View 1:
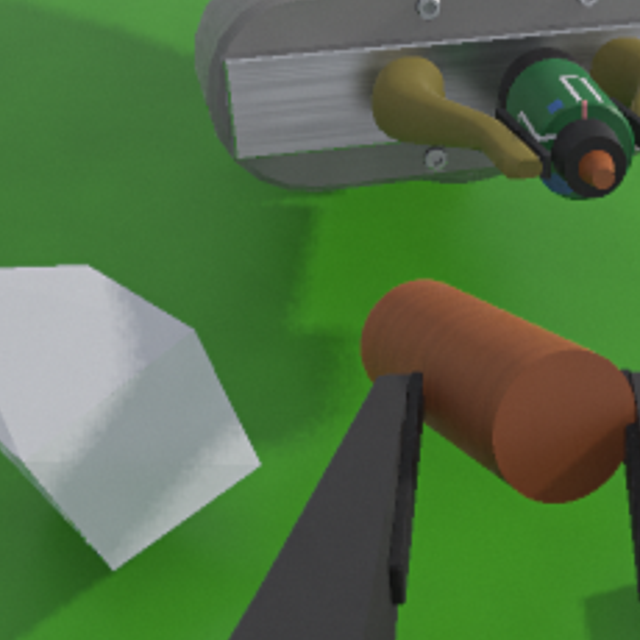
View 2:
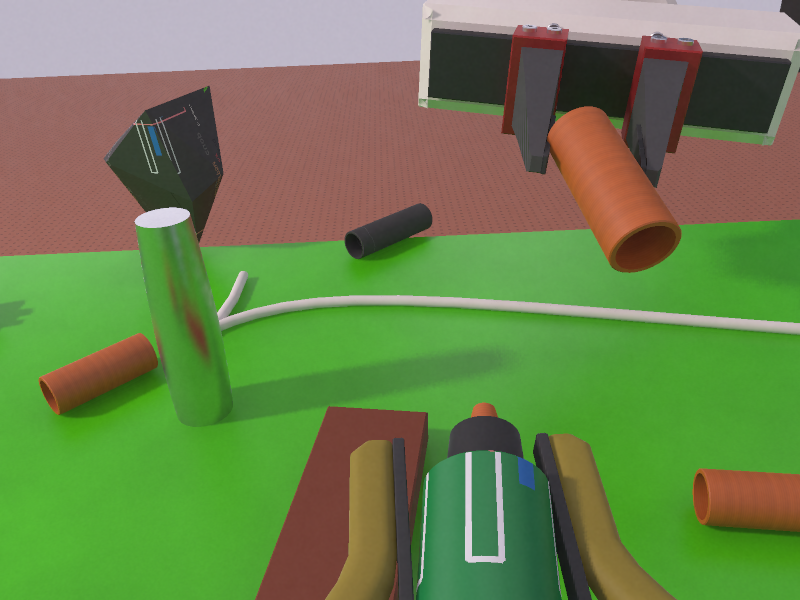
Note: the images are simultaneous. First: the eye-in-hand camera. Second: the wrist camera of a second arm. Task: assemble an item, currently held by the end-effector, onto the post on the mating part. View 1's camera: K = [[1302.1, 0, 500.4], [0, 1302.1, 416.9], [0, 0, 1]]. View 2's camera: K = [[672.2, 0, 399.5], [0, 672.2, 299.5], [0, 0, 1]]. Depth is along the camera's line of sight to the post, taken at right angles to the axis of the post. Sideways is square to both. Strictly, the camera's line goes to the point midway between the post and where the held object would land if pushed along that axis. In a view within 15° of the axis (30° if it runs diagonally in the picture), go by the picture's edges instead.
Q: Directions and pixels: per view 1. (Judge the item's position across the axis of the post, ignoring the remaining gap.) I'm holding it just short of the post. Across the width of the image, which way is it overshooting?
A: To the left.
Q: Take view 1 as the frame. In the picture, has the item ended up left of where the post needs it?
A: Yes
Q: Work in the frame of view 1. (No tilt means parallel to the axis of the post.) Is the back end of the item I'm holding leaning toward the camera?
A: Yes.
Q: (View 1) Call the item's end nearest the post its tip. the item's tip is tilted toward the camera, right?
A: no
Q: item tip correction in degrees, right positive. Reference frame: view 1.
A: 19
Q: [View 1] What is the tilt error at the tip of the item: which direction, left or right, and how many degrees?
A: Left, 19°
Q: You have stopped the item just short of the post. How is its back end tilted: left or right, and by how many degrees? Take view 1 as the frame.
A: Right, 19°
